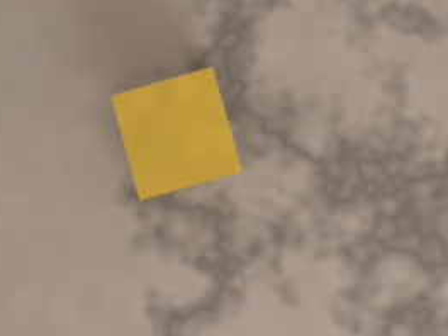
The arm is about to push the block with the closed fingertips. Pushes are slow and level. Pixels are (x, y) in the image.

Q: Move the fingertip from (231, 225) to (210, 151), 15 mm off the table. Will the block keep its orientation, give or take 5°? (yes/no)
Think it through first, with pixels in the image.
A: In the image, it goes mostly up.
The center of mass is at (178, 133).
The push's line passes right of the center of mass.
Pushing up, right of the center of mass, turns it counterclockwise.
Answer: no
